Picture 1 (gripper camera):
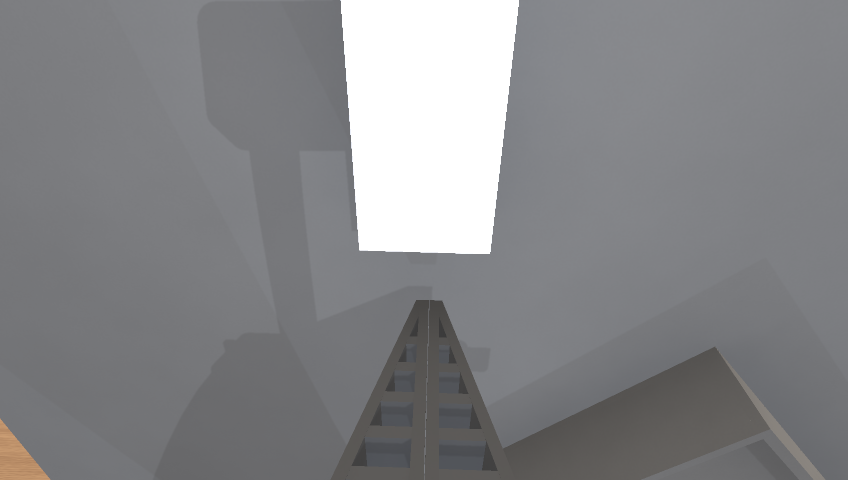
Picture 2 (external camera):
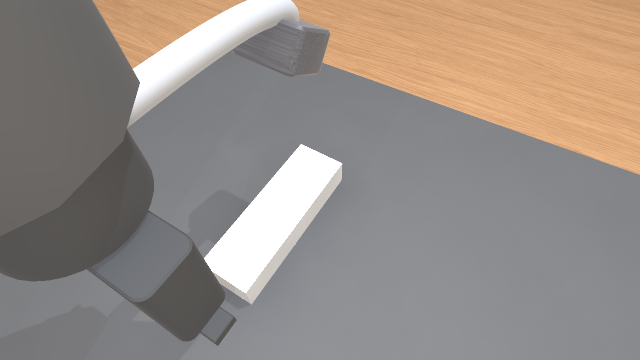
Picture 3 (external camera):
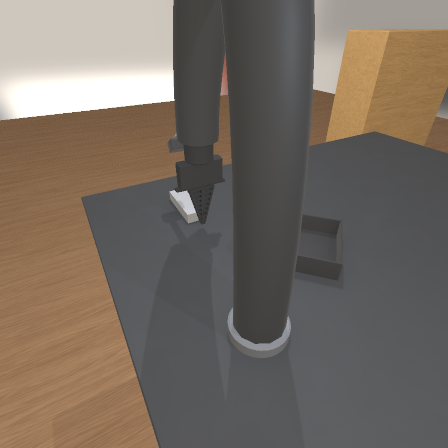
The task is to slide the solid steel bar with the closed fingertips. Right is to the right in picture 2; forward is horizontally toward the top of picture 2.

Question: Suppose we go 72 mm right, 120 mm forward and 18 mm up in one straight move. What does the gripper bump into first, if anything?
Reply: The solid steel bar
